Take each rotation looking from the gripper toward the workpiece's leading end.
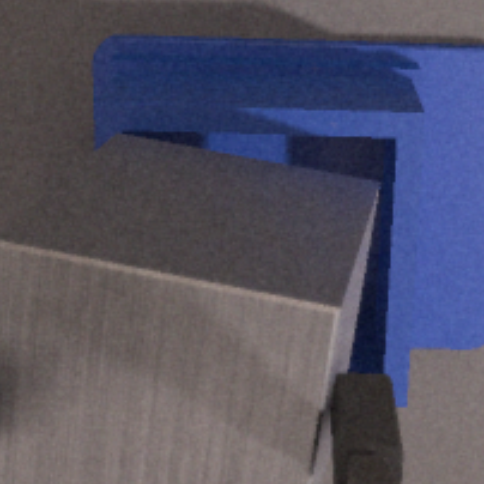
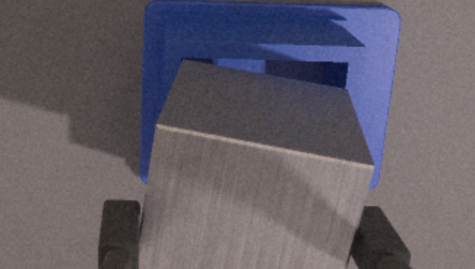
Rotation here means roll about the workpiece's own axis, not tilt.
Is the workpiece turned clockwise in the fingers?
yes
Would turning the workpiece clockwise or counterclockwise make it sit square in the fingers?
counterclockwise
